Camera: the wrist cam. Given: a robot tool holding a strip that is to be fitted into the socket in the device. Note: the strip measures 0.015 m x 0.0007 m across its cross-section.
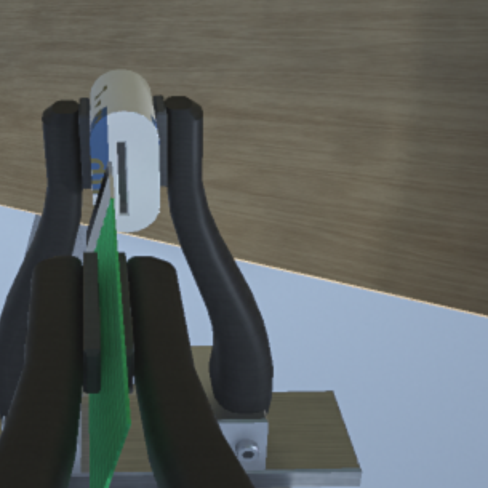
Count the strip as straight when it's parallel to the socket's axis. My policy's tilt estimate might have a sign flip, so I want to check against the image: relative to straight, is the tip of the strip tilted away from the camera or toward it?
The tip is tilted away from the camera.
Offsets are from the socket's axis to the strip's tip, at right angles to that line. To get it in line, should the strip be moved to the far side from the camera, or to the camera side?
To the far side from the camera, 1.8 mm.
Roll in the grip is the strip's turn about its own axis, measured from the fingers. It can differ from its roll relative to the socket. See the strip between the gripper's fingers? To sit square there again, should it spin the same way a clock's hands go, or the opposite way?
It should spin the opposite way to a clock's hands, by 14°.
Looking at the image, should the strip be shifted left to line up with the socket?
No
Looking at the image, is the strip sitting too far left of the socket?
Yes
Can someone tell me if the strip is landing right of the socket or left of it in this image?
It's landing left of it.
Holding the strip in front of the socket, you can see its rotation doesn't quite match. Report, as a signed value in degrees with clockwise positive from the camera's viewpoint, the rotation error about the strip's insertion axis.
+17 degrees
